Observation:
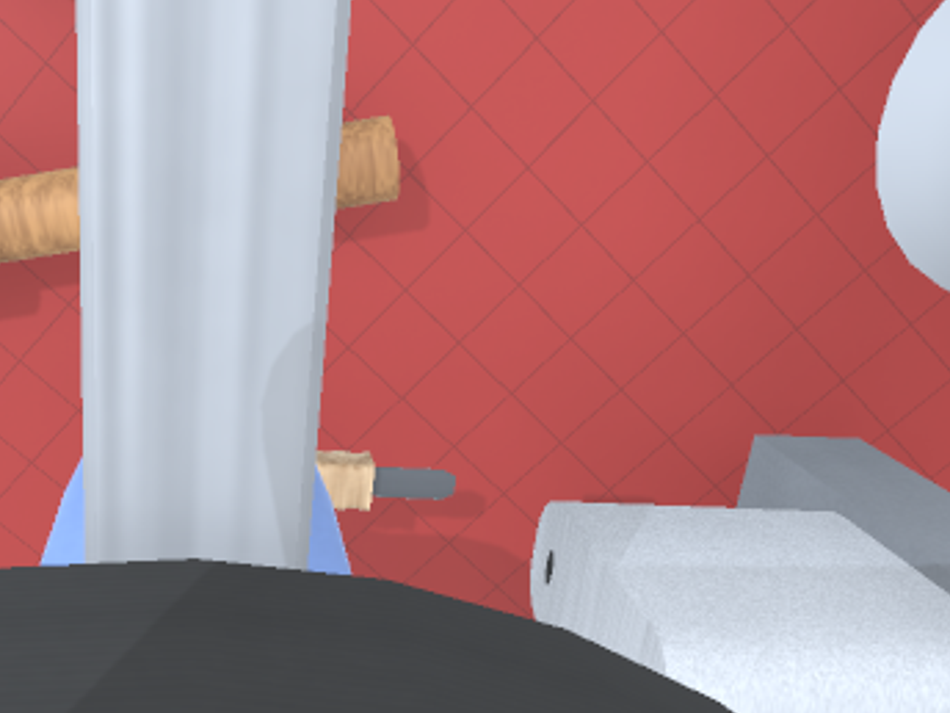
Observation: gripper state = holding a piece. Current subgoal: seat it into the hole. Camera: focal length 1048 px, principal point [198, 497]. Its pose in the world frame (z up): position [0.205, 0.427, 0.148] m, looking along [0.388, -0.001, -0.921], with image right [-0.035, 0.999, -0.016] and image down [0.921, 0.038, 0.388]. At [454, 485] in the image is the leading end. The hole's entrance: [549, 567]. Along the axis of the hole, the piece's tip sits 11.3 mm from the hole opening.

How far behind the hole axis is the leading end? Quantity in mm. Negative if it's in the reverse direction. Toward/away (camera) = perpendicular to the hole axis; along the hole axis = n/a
+5.1
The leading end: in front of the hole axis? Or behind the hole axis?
Behind
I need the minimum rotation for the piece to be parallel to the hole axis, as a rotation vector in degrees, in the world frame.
[0, 0, 1]
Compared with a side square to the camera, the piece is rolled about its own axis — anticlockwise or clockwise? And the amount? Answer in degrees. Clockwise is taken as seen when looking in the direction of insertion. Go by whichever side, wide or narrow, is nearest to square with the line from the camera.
Unclear from this view: somewhere between 30 deg clockwise and 11 deg anticlockwise. A closer look or another angle would help.
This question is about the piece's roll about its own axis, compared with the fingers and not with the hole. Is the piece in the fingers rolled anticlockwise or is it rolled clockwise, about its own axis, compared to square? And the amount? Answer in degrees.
Hard to tell from this view: probably between 34 deg clockwise and 6 deg anticlockwise. A closer look or another angle would help.
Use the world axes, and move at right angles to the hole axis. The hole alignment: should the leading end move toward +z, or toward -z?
+z
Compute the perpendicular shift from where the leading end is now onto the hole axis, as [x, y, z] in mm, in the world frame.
[7.3, 0.0, 8.8]
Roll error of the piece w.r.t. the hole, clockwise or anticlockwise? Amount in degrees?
Hard to tell from this view: somewhere between 36 deg clockwise and 4 deg anticlockwise. I'd look again from closer, or from another side.
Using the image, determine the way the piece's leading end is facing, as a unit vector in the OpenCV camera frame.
[1.00, 0.05, 0.00]
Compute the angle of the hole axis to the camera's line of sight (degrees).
71
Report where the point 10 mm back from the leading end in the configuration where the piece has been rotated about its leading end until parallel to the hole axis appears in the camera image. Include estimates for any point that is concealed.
[378, 482]
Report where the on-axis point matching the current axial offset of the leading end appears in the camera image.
[461, 564]
